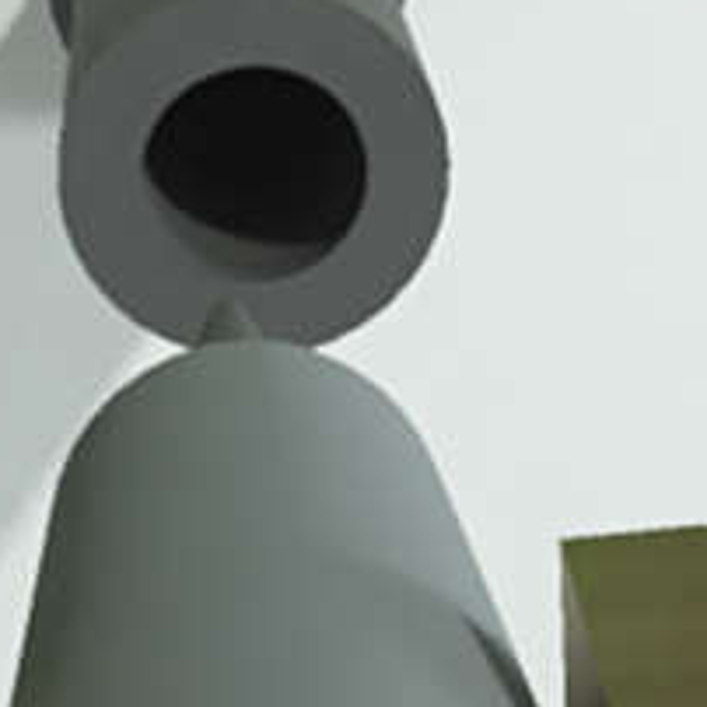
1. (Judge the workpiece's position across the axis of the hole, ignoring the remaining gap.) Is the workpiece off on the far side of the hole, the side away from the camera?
Yes
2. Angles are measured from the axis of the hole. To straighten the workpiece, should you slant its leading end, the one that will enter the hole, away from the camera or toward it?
toward
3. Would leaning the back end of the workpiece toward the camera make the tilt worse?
Yes
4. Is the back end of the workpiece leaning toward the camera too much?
Yes
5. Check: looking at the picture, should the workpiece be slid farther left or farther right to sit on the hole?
Farther right
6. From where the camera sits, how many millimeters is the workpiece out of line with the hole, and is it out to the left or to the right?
2 mm, to the left
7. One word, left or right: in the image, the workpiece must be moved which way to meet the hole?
right
